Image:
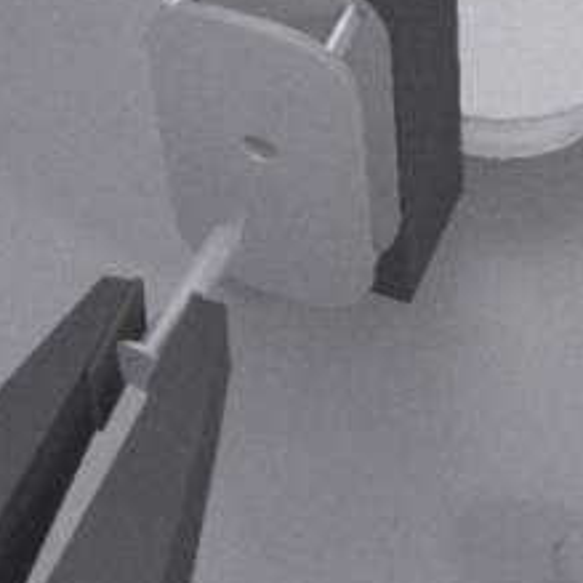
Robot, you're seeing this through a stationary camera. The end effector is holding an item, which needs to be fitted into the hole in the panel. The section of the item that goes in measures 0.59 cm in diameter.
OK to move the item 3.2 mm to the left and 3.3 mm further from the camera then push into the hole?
Not yet. Tilt the item's tail end 4.7° to the right, pivoting on its tip. Then make that move, and slide it straight in.

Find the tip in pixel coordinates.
(250, 204)

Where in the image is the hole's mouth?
(259, 149)

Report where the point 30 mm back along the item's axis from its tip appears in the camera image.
(164, 334)

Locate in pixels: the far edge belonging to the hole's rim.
(254, 157)

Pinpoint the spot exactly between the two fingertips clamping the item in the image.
(171, 314)

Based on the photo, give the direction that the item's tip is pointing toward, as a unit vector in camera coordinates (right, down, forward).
[0.43, -0.68, 0.59]

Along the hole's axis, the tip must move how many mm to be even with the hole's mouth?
13.0 mm

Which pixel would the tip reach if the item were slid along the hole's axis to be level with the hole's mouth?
(279, 148)

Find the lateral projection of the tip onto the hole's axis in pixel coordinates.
(229, 204)

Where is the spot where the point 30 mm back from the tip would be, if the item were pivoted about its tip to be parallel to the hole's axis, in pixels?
(177, 341)
